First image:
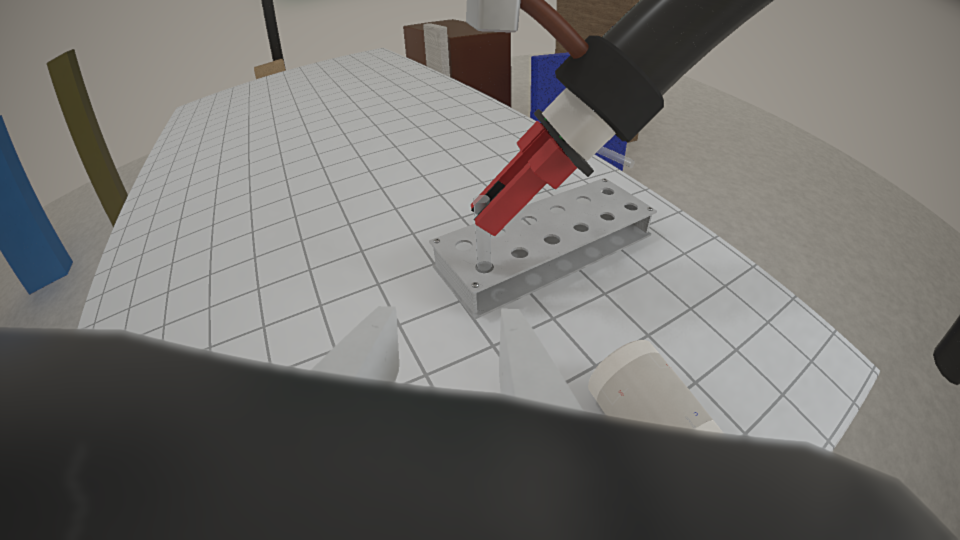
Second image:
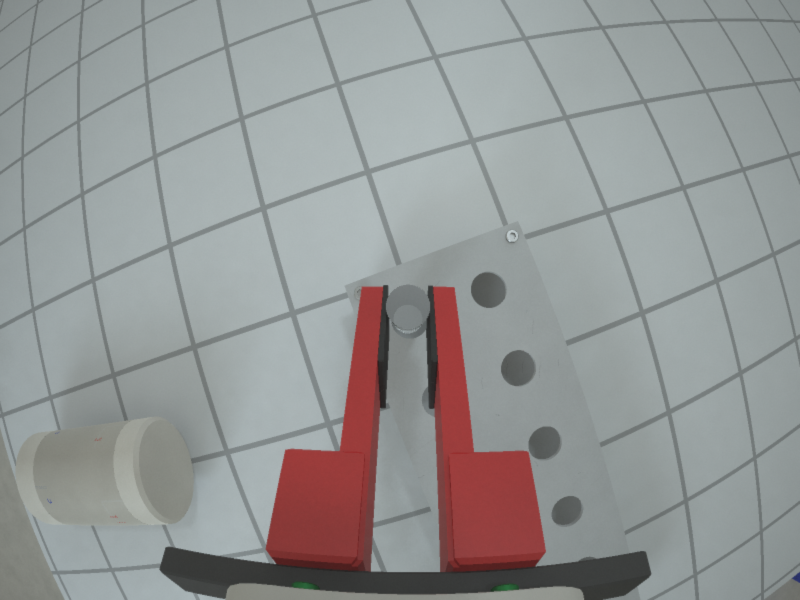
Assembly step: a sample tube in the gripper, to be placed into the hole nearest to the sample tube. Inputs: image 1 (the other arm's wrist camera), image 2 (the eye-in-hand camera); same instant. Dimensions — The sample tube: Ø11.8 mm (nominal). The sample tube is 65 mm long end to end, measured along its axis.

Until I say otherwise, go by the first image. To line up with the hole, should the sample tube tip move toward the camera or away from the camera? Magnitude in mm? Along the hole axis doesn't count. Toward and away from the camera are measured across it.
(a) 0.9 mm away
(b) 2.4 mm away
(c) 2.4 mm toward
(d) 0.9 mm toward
a
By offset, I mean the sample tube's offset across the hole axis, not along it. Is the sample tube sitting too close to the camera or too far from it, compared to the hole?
Too close
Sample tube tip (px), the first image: [484, 266]
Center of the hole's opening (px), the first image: [484, 267]
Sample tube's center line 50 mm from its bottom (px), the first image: [482, 216]
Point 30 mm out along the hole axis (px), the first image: [483, 238]
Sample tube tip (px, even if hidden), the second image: [407, 319]
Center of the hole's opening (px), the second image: [409, 320]
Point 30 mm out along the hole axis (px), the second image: [410, 316]
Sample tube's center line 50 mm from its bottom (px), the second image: [408, 310]
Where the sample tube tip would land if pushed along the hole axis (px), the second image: [407, 319]
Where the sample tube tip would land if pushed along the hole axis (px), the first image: [484, 267]
